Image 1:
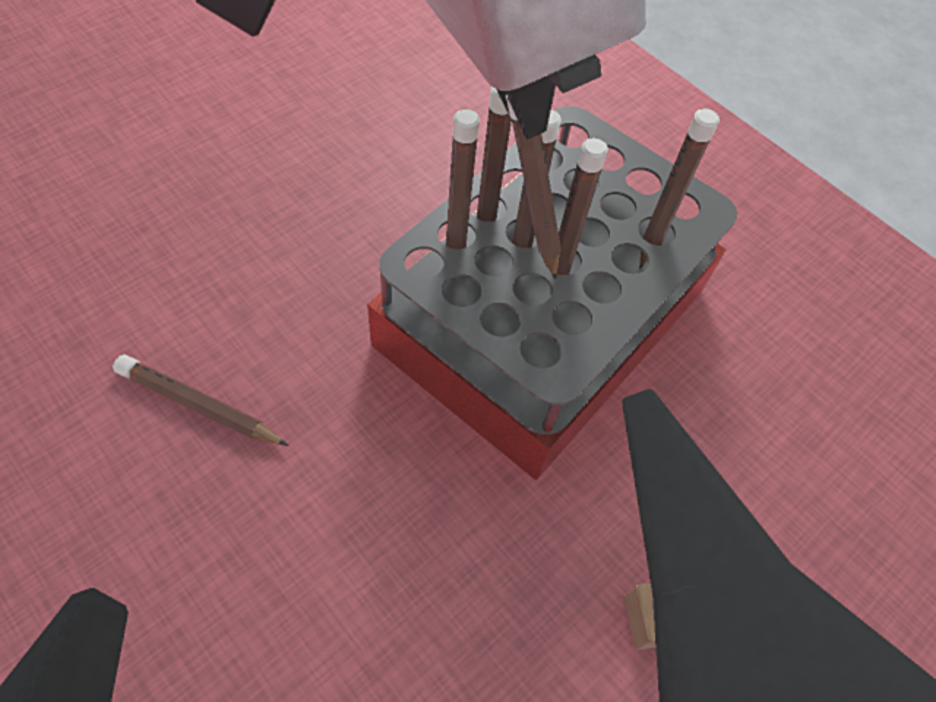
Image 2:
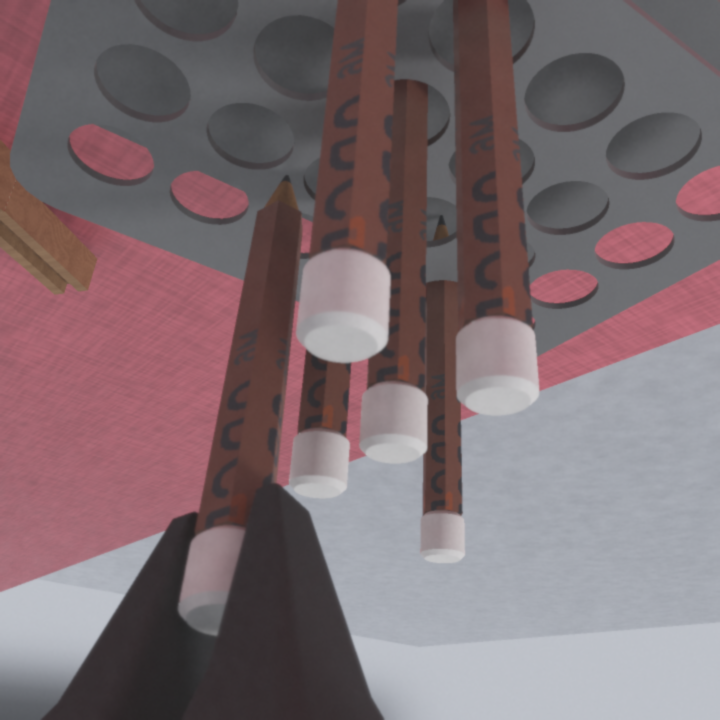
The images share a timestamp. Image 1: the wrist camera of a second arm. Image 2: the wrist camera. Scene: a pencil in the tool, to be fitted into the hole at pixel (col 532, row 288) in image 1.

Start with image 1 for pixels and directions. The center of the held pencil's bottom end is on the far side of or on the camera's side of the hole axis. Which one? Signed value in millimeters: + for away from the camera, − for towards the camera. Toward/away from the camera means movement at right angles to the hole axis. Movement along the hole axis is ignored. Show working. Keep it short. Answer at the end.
Image 1: leading end at (555, 278), hole at (532, 288)
Image 2: leading end at (287, 176), hole at (250, 138)
Let g be the gap along the axis, d the offset away from image 1's camera, and s the offset to the right in image 1
s ≈ 8.5 mm
In image 1 it looks 6.8 mm out along the axis: 0.59 g + 0.81 d - 0.02 s = 6.8
In image 2 it looks 6.0 mm out along the axis: 0.7 g - 0.11 d + 0.7 s = 6.0
Solving: g = 1.3 mm, d = 7.7 mm
Answer: 7.7
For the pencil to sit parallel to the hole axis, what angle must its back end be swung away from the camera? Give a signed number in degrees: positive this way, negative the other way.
-1
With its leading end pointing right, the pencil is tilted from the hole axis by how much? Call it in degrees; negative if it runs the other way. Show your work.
Leading end at (555, 278)
50 mm back along its center line: (539, 195)
If it were straight, that would be at (576, 202)
The difference has a component of 37.8 px left
At about 2.57 px/mm, that's 37.8 / 2.57 = 14.7 mm
Its back end leans asin(14.7 / 50) = 17° that way, so its leading end points right
Answer: 17
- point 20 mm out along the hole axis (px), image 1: (539, 261)
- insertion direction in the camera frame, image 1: [-0.06, 0.50, 0.87]
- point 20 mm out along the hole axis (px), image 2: (236, 213)
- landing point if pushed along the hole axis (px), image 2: (287, 172)
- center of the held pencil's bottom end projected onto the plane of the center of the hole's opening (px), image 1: (554, 279)
